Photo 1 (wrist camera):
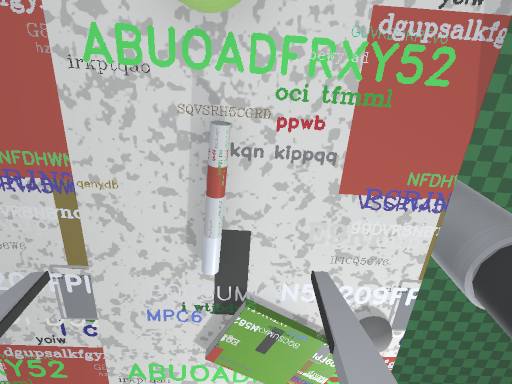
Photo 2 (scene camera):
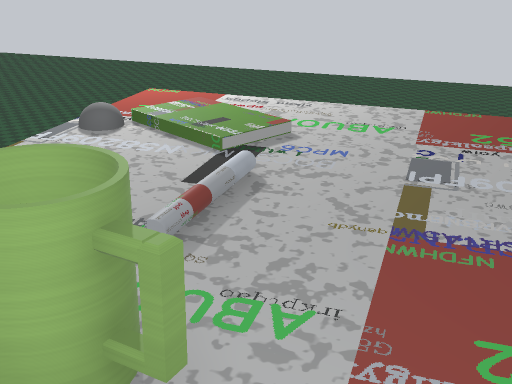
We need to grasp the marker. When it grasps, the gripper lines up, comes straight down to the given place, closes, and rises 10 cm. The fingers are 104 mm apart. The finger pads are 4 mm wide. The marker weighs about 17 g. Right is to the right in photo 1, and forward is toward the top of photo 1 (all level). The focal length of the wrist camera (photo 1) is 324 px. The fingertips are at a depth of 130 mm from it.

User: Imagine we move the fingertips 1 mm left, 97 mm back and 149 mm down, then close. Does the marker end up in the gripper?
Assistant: Yes

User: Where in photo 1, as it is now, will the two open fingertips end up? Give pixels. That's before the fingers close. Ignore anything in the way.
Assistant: (165, 257) and (276, 257)
